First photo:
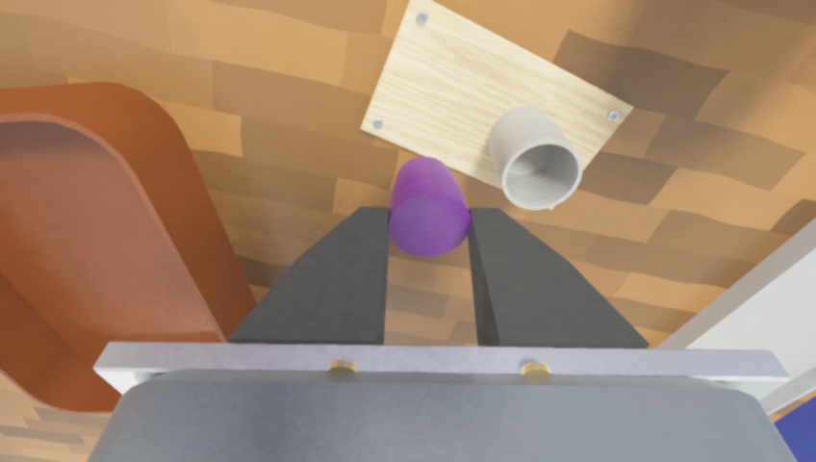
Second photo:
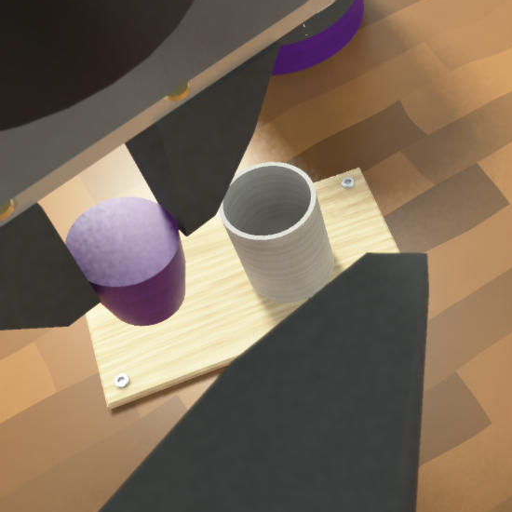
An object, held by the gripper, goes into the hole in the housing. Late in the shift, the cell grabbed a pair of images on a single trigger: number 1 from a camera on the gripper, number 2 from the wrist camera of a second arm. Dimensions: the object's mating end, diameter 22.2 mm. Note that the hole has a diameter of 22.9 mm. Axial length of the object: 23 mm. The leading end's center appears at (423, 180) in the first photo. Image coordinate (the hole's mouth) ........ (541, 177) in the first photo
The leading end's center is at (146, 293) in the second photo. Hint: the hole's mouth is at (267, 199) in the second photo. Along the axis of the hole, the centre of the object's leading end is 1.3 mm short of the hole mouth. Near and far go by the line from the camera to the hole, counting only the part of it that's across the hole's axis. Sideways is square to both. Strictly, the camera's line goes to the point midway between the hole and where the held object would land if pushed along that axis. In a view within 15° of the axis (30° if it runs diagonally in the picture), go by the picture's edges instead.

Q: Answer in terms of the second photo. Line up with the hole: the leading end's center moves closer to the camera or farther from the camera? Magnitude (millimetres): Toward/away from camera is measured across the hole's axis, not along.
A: Farther, 12.8 mm
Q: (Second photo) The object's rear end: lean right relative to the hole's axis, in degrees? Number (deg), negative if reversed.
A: 6
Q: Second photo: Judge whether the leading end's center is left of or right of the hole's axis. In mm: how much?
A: Left, 36.3 mm
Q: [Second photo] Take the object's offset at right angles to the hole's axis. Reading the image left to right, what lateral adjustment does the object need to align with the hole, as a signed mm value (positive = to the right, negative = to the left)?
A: +36.3 mm
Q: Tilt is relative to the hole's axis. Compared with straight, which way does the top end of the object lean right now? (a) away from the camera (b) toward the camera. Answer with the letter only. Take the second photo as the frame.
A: b
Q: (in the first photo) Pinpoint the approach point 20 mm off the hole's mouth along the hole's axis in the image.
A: (559, 210)
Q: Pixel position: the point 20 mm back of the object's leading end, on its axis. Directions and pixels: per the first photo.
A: (428, 220)
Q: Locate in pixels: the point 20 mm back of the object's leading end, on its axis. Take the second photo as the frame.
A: (126, 248)
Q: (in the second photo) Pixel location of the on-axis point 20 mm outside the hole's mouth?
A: (248, 148)
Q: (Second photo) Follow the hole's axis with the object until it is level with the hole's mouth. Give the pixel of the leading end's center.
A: (148, 296)
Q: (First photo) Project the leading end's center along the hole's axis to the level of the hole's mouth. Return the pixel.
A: (423, 178)
